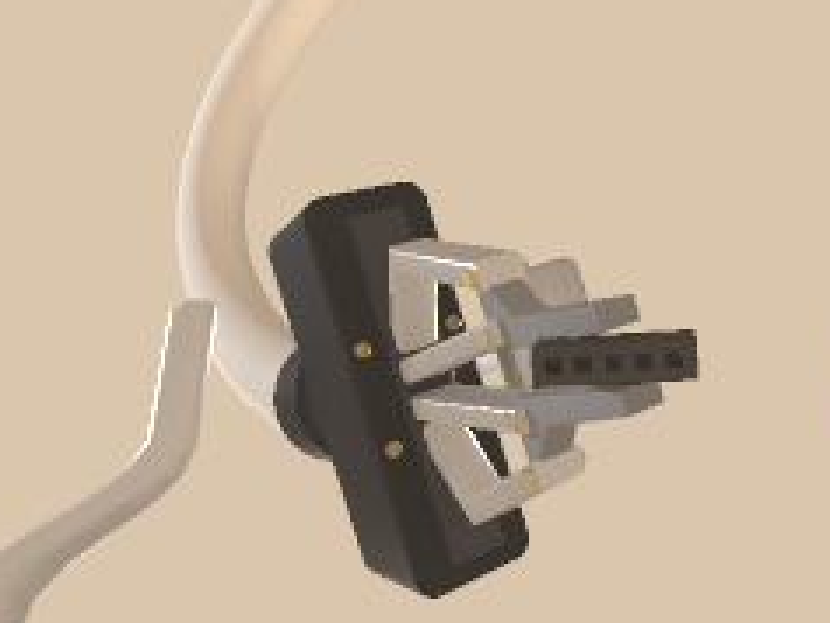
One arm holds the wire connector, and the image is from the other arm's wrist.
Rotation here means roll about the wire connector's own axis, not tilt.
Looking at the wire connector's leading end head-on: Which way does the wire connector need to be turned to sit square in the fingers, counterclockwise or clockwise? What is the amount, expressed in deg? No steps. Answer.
13 degrees counterclockwise
